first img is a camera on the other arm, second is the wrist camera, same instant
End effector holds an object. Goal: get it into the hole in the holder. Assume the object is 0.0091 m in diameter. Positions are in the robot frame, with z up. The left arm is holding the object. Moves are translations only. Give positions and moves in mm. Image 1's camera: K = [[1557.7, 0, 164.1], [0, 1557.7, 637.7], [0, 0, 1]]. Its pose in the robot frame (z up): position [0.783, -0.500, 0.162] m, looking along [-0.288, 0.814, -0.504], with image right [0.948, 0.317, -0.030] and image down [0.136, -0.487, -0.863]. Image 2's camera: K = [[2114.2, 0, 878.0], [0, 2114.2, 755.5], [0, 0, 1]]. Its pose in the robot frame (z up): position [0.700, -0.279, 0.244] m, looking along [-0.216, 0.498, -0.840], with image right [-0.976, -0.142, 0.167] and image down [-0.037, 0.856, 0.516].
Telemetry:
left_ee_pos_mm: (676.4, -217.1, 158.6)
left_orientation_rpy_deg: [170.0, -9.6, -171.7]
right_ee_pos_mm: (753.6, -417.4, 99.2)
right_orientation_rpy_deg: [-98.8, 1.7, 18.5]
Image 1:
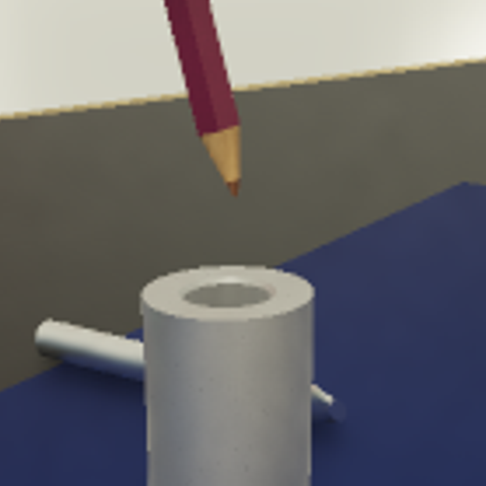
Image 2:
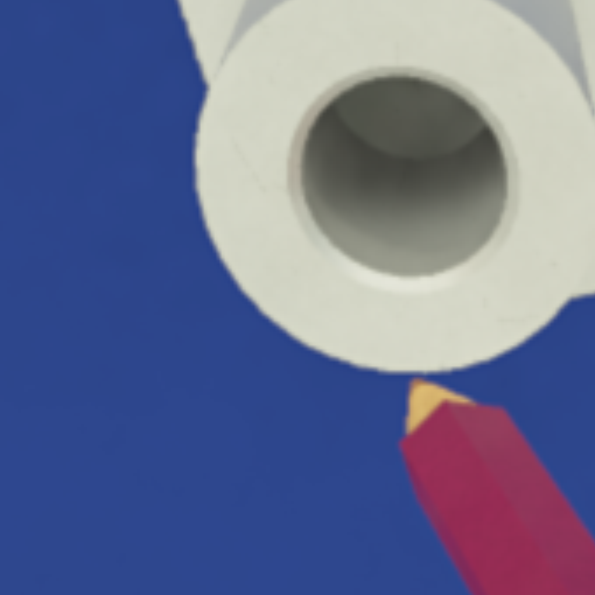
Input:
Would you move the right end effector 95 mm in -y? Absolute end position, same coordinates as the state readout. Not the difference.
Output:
(753.6, -512.4, 99.2)
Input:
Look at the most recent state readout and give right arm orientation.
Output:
[-98.8, 1.7, 18.5]
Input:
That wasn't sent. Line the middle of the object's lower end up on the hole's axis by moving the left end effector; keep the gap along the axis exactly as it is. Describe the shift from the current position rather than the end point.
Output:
(1.5, -11.3, 0.0)
